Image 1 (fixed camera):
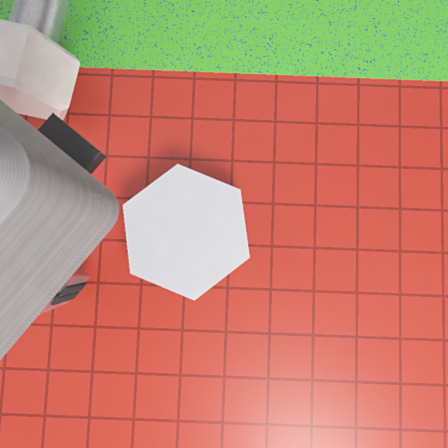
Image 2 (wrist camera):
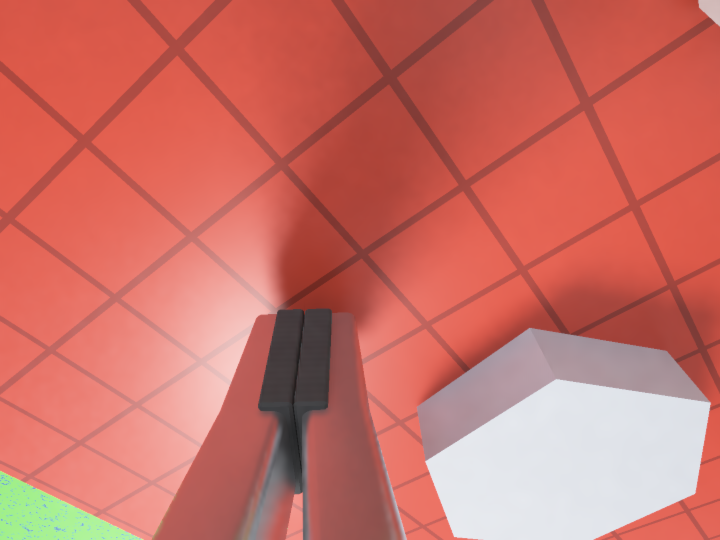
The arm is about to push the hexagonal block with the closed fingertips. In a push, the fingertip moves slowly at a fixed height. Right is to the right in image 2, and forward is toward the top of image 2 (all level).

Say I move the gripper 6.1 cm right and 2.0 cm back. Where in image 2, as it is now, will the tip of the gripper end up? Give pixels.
(563, 410)

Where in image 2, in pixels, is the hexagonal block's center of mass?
(553, 449)

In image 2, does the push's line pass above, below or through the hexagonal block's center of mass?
Above it

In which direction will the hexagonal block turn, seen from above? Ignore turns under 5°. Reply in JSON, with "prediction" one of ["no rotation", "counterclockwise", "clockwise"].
{"prediction": "clockwise"}
